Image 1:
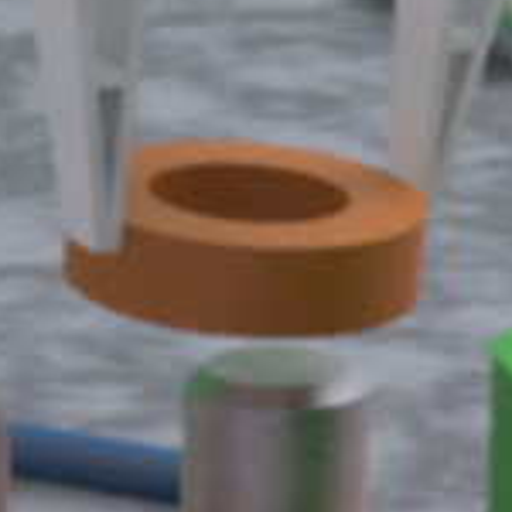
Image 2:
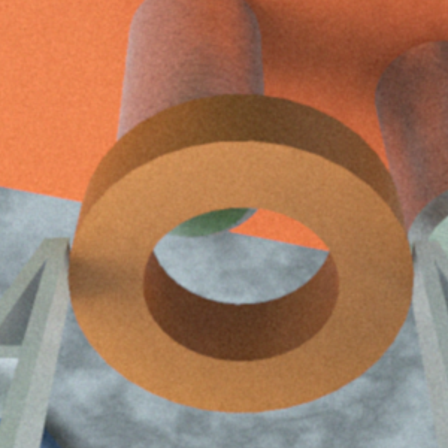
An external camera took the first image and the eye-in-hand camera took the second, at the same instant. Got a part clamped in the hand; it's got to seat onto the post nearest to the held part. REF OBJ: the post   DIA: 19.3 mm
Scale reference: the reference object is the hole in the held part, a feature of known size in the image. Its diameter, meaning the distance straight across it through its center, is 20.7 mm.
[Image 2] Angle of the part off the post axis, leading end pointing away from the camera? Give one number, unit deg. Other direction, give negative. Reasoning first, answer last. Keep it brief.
If it were straight, the part would be seen about 41° from end-on
It's seen about 37° from end-on
Its rear end leans 41 - 37 = 4° toward the camera, so its leading end points away from the camera
Answer: +4

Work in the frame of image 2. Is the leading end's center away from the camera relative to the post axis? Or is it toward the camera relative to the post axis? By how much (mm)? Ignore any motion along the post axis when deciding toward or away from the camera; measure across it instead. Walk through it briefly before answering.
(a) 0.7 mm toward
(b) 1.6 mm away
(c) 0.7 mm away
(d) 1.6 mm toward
Image 2: leading end at (241, 232), post at (192, 188)
Image 1: leading end at (240, 283), post at (277, 365)
Let g be the gap along the axis, d the offset away from image 2's camera, and s the offset to the right in image 2
s ≈ 5.7 mm
In image 2 it looks 4.8 mm out along the axis: 0.63 g + 0.78 d - 0.03 s = 4.8
In image 1 it looks 8.3 mm out along the axis: 0.96 g + 0.22 d - 0.15 s = 8.3
Solving: g = 9.9 mm, d = -1.6 mm
Answer: d

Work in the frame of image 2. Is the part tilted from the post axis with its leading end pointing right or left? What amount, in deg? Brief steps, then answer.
Leading end at (241, 232)
10 mm back along its center line: (241, 290)
If it were straight, that would be at (244, 295)
The difference has a component of 3.1 px left
At about 9.52 px/mm, that's 3.1 / 9.52 = 0.3 mm
Its rear end leans asin(0.3 / 10) = 2° that way, so its leading end points right
Answer: Right, 2°

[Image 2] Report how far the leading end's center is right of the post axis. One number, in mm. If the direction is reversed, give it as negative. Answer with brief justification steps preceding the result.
Leading end at (241, 232), post at (192, 188)
Gap along the axis ≈ 9.9 mm
Pushed straight on, it lands at (239, 178)
Its miss has a component of 47.6 px right
Scale that way ≈ 8.3 px/mm
Offset = 47.6 / 8.3 = 5.7 mm
Answer: +5.7
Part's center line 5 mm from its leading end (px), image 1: (245, 236)
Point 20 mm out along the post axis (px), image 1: (279, 176)
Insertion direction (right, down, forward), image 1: [-0.03, 0.98, 0.19]
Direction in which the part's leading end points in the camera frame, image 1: [-0.11, 0.97, 0.23]
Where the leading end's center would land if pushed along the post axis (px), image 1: (239, 377)
